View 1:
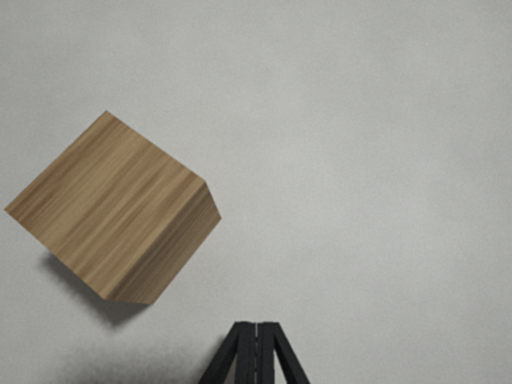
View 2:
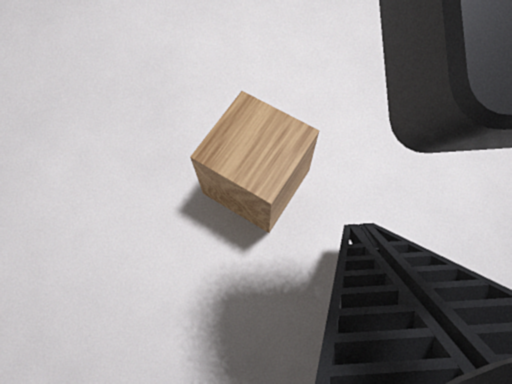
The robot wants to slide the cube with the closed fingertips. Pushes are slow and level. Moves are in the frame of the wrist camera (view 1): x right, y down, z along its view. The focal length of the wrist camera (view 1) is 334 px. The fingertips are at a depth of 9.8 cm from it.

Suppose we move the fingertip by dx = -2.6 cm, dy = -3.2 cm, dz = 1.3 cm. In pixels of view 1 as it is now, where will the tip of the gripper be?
(177, 214)

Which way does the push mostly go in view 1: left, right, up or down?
up

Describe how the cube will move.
It slides, and turns counterclockwise by about 10° (seen from above).
